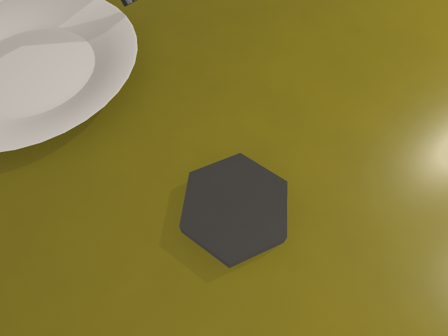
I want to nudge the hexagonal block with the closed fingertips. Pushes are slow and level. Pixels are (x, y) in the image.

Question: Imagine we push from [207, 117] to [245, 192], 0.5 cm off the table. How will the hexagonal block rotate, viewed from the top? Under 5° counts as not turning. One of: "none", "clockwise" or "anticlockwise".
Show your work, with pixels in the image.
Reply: In the image, it goes mostly down.
The center of mass is at [235, 206].
The push's line passes right of the center of mass.
Pushing down, right of the center of mass, turns it clockwise.
Answer: clockwise
